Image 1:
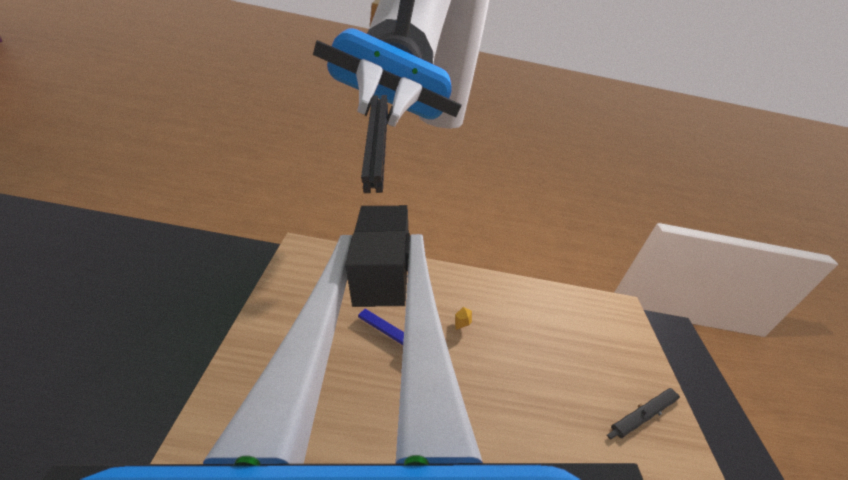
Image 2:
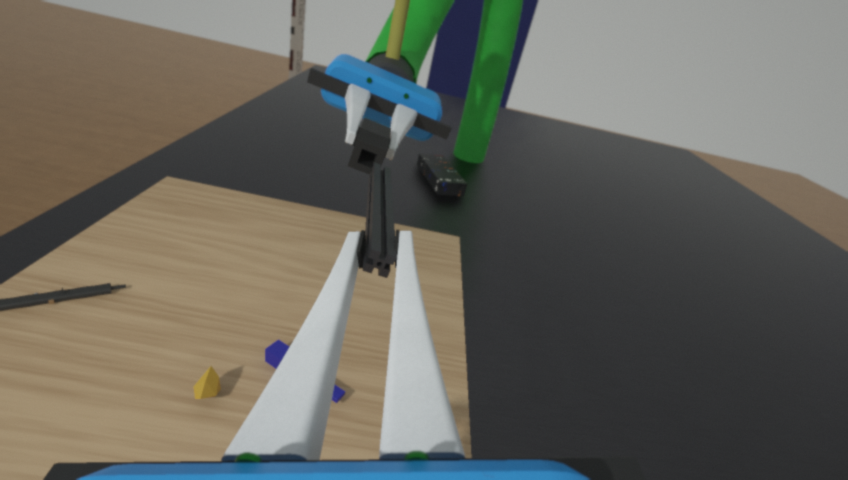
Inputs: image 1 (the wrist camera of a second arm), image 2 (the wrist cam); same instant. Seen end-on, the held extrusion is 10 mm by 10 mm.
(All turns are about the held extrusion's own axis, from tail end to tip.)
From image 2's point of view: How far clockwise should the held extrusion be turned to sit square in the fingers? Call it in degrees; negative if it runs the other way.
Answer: -24.7
